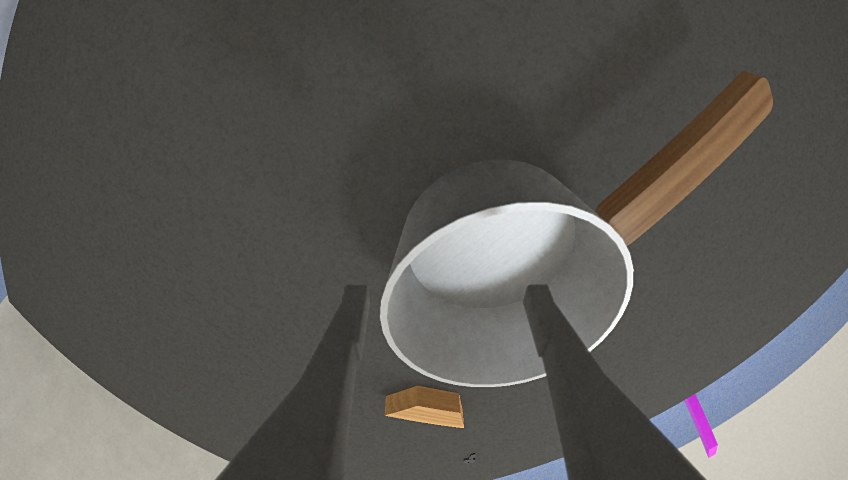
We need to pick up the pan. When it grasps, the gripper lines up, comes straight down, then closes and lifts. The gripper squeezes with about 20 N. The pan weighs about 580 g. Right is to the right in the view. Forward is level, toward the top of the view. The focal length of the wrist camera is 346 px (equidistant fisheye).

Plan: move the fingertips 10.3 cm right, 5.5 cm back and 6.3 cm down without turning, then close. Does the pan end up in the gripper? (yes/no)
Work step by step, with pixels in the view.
Open fingertips: (559, 284) and (631, 281)
Their height above the table: 3.6 cm
Way in: clear.
The fingers overlap it by 3.1 cm from their tips.
Width at the pads: 0.6 cm
Once gripped, the pads press on it about 5° from head-on.
Weight: about 580 g
Center of mass: (509, 262), 6.1 cm horizontally from the middle of where it's gripped
The pads can hold that.
Answer: yes

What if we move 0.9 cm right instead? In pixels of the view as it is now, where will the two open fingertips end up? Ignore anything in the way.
(395, 294) and (548, 292)

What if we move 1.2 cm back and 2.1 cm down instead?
(377, 280) and (508, 280)

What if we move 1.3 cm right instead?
(406, 294) and (557, 292)

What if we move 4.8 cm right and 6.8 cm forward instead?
(536, 94) and (693, 121)

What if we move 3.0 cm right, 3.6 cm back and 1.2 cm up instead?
(451, 378) and (578, 370)

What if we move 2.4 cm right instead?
(437, 294) and (583, 291)

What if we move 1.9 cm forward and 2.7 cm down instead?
(373, 208) and (516, 209)

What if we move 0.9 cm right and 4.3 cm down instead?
(401, 226) and (522, 228)
